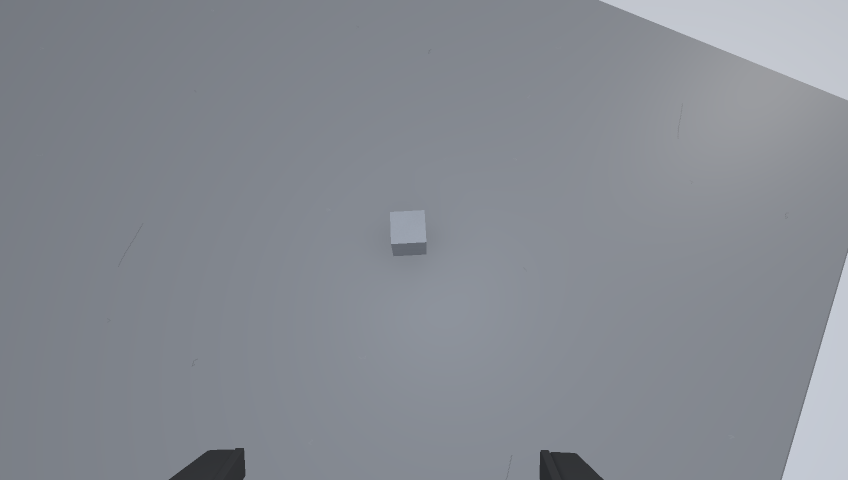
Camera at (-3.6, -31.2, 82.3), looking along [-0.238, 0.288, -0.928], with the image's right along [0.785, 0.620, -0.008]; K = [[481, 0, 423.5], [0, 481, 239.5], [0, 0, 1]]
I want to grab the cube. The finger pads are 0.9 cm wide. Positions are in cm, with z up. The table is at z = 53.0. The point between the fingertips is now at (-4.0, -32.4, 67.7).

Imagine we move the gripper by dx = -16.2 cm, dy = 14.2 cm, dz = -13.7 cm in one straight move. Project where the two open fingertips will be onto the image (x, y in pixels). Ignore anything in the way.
(299, 120) and (414, 120)

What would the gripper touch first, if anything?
Nothing

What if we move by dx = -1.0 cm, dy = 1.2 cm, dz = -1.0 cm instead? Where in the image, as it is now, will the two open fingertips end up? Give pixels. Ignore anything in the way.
(263, 404) and (527, 406)
